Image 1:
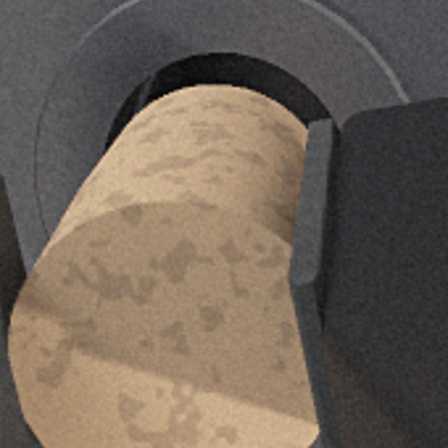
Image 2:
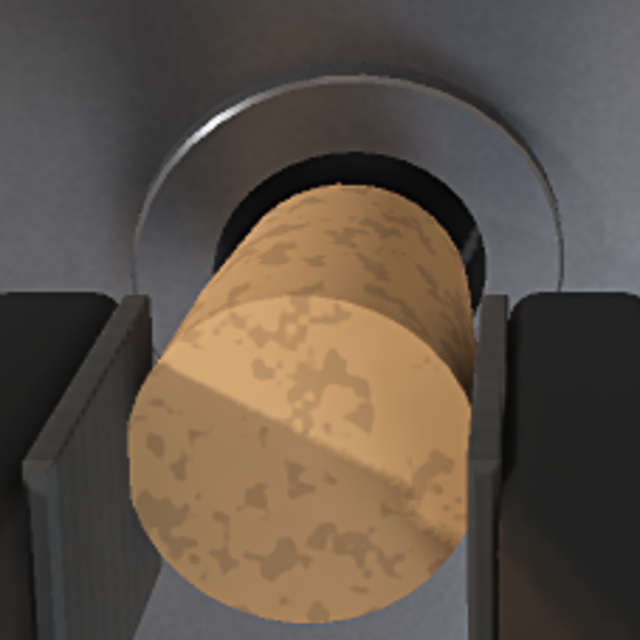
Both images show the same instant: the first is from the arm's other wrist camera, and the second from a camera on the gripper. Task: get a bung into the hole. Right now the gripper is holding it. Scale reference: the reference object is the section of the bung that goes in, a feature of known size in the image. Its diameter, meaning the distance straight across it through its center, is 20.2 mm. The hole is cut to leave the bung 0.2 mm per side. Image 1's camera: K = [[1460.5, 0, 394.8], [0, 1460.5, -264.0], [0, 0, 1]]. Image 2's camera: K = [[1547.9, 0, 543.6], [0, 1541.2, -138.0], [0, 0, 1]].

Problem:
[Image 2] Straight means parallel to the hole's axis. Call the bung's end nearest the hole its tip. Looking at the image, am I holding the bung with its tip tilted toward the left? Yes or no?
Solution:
No

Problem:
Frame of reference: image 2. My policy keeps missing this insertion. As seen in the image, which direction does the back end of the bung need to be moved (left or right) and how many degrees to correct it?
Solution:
Right, 6 degrees

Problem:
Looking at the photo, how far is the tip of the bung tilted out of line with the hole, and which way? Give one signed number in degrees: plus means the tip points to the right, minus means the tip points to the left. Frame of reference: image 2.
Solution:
6°

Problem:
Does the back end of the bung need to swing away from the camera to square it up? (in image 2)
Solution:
Yes

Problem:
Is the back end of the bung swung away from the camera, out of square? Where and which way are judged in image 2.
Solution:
No
